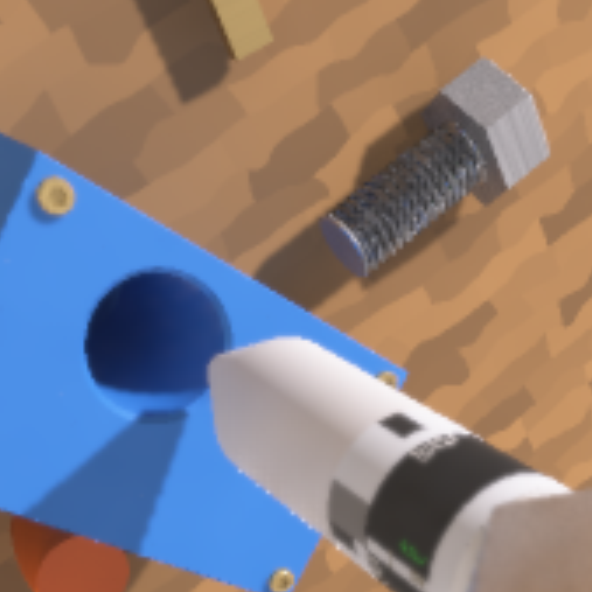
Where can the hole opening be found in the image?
[159, 348]
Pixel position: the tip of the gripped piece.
[223, 370]
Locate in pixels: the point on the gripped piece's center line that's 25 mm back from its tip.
[279, 408]
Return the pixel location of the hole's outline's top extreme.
[146, 275]
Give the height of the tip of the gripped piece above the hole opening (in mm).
7.8 mm
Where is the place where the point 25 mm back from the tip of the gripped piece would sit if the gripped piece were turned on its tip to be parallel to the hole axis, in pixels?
[279, 407]
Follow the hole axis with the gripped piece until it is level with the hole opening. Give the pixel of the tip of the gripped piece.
[208, 360]
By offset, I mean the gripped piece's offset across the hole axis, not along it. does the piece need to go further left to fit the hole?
yes
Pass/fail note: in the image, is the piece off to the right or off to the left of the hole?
Off to the right
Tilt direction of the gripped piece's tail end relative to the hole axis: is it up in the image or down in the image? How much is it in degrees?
down, 1°
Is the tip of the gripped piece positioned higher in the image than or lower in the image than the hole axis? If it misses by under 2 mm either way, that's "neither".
lower
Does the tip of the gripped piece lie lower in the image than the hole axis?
yes
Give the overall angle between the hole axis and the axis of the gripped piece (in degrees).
1°
